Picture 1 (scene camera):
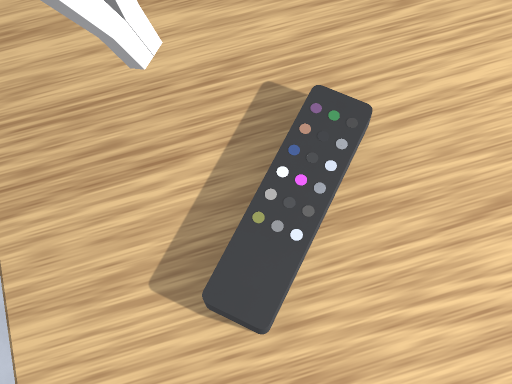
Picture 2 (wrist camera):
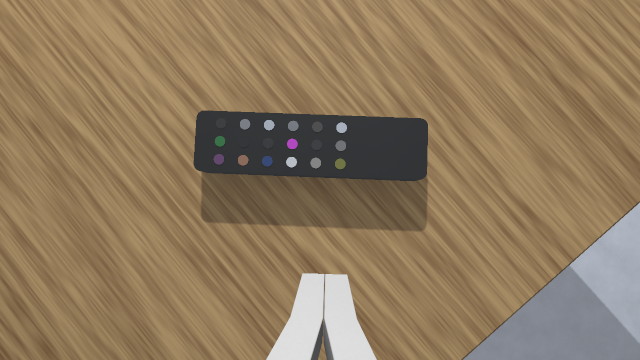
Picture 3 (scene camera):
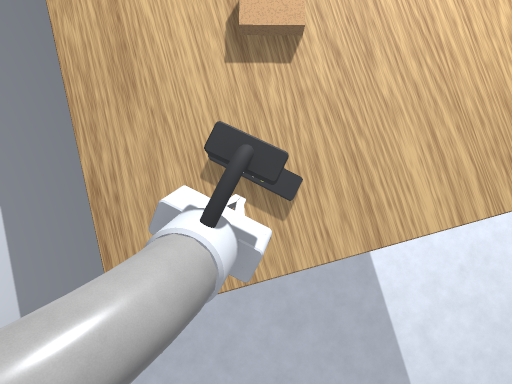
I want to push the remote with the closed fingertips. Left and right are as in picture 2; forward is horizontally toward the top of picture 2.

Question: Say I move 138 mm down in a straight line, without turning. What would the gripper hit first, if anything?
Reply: The table
